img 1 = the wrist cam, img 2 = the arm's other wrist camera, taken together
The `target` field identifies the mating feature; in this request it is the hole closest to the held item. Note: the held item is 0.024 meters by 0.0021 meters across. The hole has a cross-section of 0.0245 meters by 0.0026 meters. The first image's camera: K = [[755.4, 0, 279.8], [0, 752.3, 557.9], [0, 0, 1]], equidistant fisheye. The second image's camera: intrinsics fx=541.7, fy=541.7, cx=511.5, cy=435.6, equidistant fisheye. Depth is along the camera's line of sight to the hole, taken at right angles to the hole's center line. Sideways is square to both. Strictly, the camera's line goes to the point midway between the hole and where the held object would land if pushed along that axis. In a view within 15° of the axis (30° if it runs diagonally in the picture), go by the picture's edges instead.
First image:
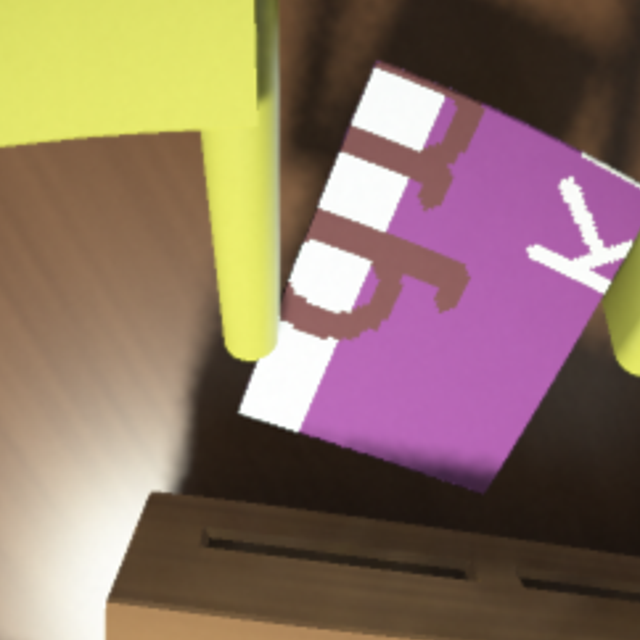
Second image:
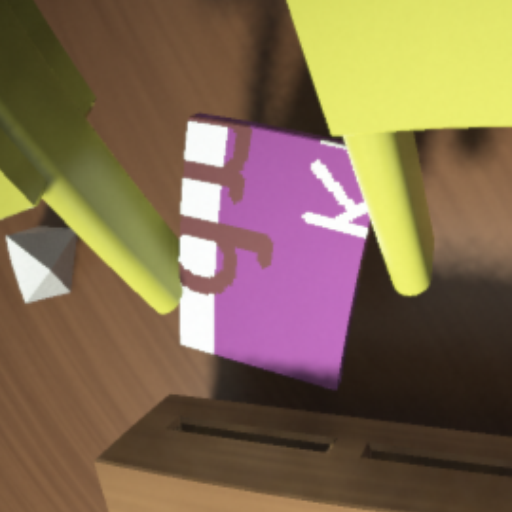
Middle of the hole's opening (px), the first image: (342, 554)
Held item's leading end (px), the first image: (365, 449)
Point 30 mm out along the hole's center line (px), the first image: (404, 222)
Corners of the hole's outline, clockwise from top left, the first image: (210, 530), (466, 563), (471, 577), (207, 543)
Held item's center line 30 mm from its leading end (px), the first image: (515, 145)
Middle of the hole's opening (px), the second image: (247, 433)
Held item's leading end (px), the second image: (257, 362)
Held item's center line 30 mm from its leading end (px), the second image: (281, 147)
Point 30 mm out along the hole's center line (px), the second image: (235, 213)
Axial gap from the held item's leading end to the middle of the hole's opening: 9 mm
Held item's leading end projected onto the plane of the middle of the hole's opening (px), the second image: (262, 421)
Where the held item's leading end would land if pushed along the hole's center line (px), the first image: (348, 537)
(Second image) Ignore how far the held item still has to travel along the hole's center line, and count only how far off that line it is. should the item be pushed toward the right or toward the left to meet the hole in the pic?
toward the left
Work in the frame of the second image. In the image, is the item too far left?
No
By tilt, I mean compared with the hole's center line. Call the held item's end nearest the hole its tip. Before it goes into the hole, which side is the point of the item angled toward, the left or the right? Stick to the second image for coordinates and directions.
It's angled toward the left.
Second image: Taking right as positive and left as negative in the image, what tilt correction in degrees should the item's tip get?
5°
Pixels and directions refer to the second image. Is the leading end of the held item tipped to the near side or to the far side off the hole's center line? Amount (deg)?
Far side, 16 degrees
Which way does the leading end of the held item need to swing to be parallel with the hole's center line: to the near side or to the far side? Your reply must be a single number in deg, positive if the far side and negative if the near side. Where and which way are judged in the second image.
-16
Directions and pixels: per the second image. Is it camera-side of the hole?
No.
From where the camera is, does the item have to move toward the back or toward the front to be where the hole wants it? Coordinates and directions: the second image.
front
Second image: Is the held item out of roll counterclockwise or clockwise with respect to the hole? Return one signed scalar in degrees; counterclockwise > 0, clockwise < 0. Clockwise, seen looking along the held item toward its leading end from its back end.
1
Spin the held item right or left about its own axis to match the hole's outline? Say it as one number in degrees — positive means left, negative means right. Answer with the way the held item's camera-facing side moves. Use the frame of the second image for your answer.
1
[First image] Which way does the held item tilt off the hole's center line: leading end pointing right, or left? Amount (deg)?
Left, 13 degrees
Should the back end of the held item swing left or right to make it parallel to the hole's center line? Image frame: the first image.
Left
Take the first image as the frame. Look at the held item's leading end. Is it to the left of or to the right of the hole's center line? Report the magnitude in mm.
0 mm
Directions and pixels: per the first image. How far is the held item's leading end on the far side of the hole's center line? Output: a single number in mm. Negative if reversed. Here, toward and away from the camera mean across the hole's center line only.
4
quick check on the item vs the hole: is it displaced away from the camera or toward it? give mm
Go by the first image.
away from the camera, 4 mm
